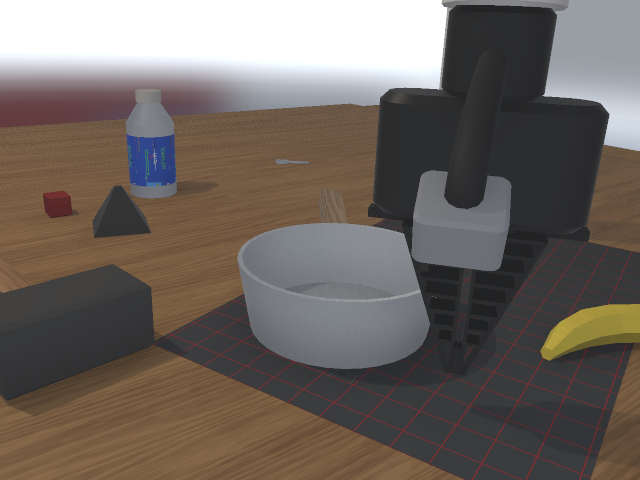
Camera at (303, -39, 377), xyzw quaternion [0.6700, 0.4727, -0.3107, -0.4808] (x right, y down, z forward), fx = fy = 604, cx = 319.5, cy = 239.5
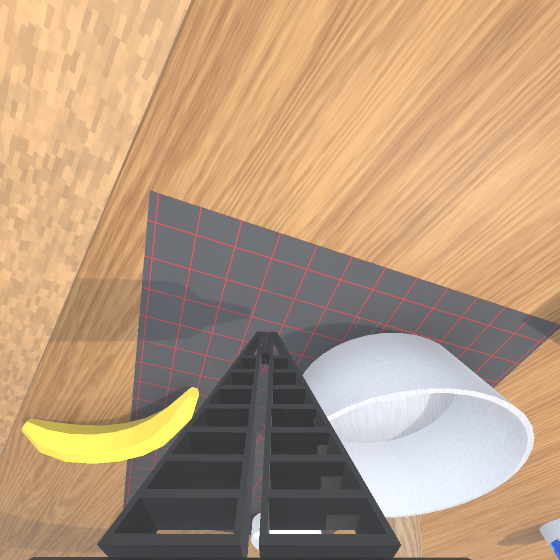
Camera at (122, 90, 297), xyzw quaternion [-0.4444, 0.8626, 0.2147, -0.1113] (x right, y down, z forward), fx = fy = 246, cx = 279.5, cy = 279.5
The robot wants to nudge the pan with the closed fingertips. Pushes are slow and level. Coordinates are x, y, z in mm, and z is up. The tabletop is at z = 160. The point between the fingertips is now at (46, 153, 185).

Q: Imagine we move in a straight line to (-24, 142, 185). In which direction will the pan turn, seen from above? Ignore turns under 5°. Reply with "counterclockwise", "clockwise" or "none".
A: none
